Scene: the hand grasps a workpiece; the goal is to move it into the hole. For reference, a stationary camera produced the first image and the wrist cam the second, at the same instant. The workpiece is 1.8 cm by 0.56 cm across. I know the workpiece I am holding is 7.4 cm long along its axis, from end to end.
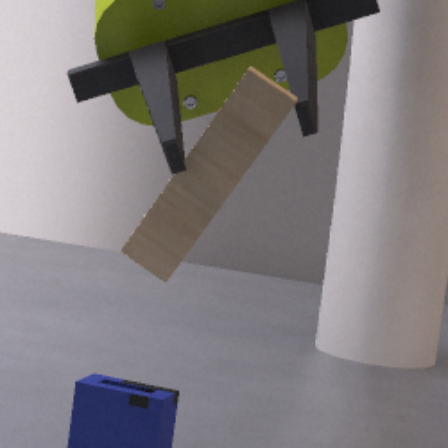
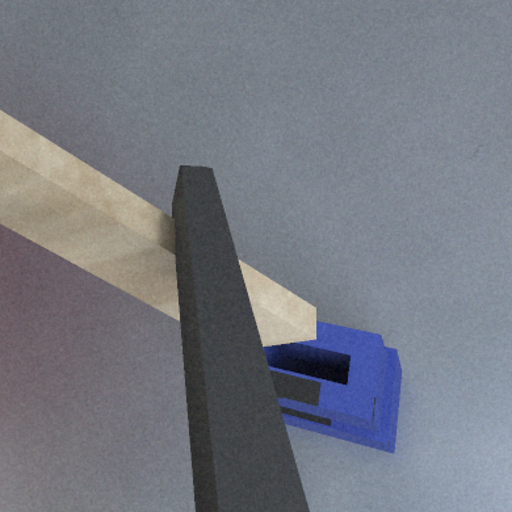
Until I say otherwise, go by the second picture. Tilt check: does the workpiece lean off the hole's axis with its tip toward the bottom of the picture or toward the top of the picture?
Down
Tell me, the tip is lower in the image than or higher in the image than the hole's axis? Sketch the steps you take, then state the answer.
Tip at [275, 330], hole at [305, 359]
Gap along the axis ≈ 40.4 mm
Pushed straight in, it lands at [304, 364]
Its miss has a component of 4.9 px toward the bottom of the picture
Scale that way ≈ 4.83 px/mm
Offset = 4.9 / 4.83 = 1.0 mm
So: Lower
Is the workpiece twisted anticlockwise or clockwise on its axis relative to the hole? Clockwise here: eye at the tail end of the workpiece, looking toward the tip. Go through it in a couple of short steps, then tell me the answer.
Across its tip, its midline runs from [274, 343] to [275, 317]
Matched to the hole, that would run from [272, 343] to [277, 317]
So it's rolled about 12° anticlockwise
So: Anticlockwise
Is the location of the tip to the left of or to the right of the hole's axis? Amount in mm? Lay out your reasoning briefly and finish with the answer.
Tip at [275, 330], hole at [305, 359]
Gap along the axis ≈ 40.4 mm
Pushed straight in, it lands at [304, 364]
Its miss has a component of 1.3 px to the left
Scale that way ≈ 4.59 px/mm
Offset = 1.3 / 4.59 = 0.3 mm
So: Left, 0.3 mm
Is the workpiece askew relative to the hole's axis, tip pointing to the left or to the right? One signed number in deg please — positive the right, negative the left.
26
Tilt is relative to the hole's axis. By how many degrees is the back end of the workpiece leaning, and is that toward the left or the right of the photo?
26°, toward the left.
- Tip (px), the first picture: [144, 265]
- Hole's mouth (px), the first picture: [127, 386]
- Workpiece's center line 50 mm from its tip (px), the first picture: [230, 143]
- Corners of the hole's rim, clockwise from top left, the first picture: [97, 382], [104, 379], [157, 390], [151, 393]
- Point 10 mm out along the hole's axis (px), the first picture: [131, 356]
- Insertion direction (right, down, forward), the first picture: [-0.11, 0.99, 0.13]
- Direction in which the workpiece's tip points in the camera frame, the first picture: [-0.50, 0.78, 0.38]
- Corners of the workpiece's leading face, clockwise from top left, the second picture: [238, 324], [315, 311], [315, 338], [237, 349]
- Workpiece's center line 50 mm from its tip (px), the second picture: [75, 214]
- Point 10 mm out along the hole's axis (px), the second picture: [299, 352]
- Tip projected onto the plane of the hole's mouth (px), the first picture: [128, 385]
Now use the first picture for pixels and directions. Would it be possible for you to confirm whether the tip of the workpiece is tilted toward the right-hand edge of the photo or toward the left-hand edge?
It is tilted toward the left-hand edge.
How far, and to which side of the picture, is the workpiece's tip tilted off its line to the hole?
26° to the left
